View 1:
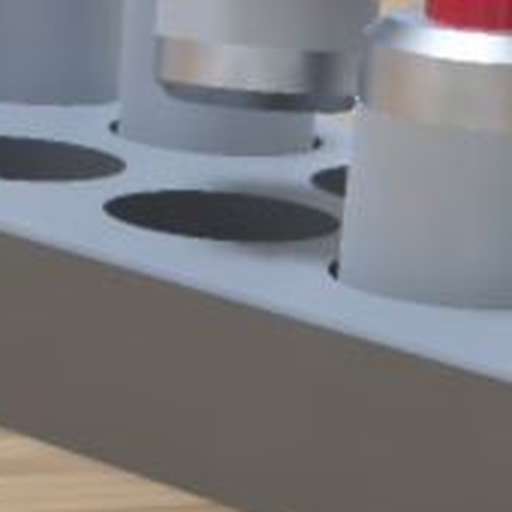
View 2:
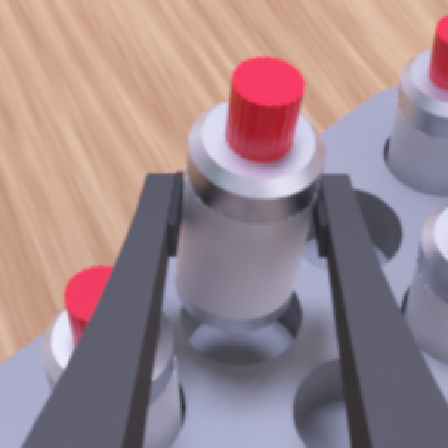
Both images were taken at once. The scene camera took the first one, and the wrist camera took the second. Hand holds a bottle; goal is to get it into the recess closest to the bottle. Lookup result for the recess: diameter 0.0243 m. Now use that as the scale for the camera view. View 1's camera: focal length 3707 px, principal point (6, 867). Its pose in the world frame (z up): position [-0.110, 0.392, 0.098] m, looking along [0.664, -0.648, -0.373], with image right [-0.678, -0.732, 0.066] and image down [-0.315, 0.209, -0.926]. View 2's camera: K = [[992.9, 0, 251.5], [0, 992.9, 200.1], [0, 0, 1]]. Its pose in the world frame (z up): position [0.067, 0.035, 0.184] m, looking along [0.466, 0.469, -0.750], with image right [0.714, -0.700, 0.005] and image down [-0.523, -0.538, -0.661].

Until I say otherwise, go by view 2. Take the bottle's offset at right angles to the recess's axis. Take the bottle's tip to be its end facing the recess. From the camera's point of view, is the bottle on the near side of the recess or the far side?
The near side.

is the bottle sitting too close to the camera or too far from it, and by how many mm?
too close to the camera, 2.7 mm

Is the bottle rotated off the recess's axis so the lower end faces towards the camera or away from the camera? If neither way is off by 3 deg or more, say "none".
none

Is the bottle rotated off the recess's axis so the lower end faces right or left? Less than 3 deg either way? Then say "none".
left

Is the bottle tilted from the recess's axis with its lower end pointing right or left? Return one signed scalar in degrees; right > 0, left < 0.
-6
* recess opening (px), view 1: (221, 215)
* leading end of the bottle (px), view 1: (259, 104)
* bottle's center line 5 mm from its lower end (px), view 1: (264, 53)
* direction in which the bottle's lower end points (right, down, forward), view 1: [-0.07, 0.96, 0.27]
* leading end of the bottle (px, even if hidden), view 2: (233, 289)
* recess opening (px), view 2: (241, 313)
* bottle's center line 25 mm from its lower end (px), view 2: (247, 203)
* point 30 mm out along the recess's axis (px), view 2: (240, 215)
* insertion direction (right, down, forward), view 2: [-0.01, 0.66, 0.75]
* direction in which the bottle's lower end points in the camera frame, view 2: [-0.11, 0.65, 0.75]
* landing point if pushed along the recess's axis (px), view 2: (233, 324)
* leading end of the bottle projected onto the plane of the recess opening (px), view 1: (249, 220)

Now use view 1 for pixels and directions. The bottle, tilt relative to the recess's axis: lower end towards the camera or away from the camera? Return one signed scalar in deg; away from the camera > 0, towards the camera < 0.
-6
